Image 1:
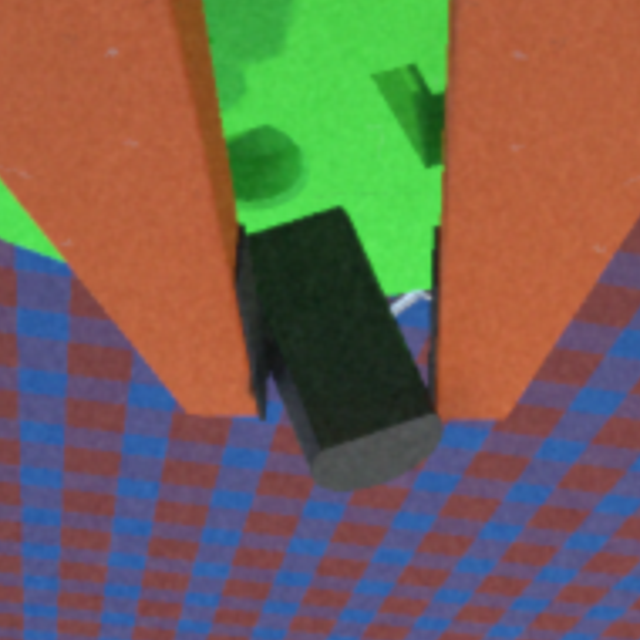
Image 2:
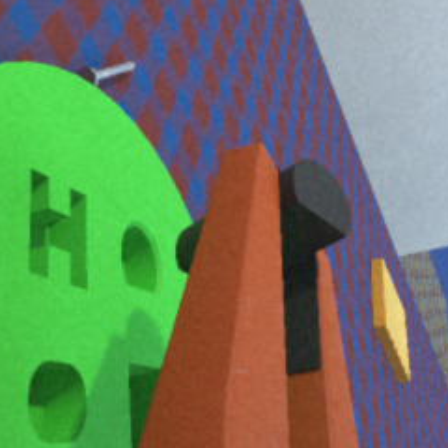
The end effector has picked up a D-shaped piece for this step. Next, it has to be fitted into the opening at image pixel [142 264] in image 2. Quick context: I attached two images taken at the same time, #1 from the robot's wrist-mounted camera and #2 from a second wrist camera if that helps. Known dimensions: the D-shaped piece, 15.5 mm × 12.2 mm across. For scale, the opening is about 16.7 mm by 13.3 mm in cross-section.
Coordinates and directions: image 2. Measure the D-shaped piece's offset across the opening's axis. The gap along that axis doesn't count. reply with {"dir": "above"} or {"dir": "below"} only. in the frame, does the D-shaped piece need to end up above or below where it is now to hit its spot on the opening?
{"dir": "above"}
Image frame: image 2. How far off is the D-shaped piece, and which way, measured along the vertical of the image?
2.7 mm toward the bottom
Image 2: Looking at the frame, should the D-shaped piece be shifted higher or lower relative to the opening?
Higher
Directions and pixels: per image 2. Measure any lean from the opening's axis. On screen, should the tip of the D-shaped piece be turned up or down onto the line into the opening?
up
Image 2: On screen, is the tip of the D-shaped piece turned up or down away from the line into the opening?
down
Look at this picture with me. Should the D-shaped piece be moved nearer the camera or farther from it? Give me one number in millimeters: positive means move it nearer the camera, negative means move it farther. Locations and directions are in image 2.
-12.7 mm
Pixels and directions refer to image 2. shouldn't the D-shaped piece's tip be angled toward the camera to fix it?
yes
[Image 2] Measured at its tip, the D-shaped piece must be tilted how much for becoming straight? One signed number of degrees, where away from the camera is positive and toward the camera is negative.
-18°
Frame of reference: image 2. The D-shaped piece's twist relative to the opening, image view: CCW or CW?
CW
